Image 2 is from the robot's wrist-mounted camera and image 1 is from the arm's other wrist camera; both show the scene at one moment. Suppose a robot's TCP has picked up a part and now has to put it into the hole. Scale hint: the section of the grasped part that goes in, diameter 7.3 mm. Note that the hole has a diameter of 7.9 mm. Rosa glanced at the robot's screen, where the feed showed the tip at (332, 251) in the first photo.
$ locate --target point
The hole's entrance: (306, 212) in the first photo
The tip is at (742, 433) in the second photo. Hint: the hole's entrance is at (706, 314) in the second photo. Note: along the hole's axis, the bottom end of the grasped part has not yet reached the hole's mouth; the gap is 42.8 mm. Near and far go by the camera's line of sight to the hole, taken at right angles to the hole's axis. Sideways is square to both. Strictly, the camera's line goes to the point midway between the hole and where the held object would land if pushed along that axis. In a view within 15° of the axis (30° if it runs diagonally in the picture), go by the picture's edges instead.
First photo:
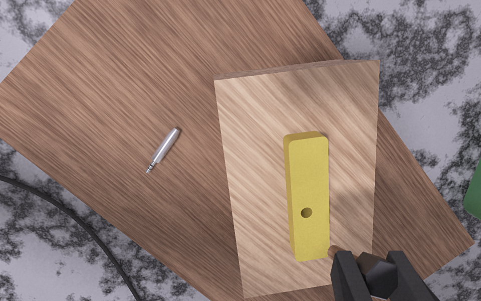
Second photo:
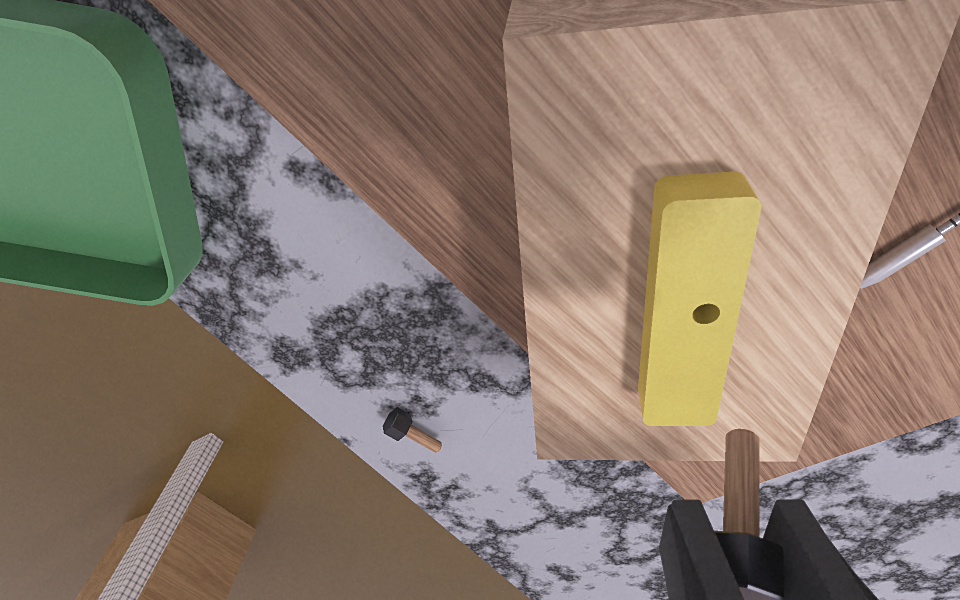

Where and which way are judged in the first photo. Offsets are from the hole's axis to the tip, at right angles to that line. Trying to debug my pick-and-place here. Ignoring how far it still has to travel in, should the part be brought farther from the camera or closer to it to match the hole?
Farther
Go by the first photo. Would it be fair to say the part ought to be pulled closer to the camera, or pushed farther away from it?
pushed
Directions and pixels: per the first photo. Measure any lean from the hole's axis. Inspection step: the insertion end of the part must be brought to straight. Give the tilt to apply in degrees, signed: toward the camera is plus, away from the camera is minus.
11°
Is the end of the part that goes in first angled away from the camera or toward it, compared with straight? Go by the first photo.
away
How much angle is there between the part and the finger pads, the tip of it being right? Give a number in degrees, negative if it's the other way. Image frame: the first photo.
-15
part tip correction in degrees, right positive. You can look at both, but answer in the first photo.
18
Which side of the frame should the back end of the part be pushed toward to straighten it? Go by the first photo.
Left
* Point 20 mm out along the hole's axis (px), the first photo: (317, 229)
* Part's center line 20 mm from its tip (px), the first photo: (357, 265)
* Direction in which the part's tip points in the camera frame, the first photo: [-0.25, 0.01, 0.97]
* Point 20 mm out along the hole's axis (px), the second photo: (722, 361)
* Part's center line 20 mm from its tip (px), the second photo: (741, 517)
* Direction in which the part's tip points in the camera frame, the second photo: [0.25, -0.82, 0.52]
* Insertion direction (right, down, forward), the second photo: [0.09, -0.62, 0.78]
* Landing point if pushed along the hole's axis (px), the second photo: (704, 319)
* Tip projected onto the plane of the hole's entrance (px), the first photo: (306, 210)
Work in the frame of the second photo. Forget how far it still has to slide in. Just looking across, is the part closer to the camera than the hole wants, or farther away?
farther away
